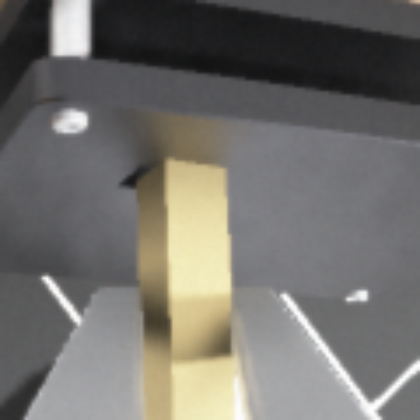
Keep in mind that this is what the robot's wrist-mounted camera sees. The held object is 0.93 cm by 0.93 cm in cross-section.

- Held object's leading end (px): (180, 174)
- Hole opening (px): (161, 179)
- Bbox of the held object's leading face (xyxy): [136, 158, 225, 189]
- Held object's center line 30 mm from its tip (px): (187, 382)
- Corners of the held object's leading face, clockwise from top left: (136, 181), (165, 158), (225, 168), (194, 189)
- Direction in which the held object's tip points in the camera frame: [-0.03, -0.95, 0.32]
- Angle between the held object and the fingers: 52 degrees
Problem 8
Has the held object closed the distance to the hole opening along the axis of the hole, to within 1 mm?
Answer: Yes
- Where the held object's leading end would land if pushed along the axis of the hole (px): (180, 172)
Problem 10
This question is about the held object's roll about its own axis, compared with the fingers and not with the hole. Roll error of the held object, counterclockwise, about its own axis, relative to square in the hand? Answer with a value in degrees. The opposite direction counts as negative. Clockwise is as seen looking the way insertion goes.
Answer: -25
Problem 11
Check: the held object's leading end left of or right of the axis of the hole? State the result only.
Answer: Right
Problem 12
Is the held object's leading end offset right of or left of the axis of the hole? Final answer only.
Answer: Right
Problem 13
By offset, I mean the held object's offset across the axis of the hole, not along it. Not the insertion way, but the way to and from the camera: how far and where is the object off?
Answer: 3 mm too close to the camera
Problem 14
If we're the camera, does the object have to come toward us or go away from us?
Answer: away from us
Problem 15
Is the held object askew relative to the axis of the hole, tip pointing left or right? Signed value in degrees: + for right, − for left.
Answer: -1
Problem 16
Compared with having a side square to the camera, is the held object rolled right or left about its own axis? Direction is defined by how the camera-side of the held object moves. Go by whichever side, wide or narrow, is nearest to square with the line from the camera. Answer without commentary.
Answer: Right
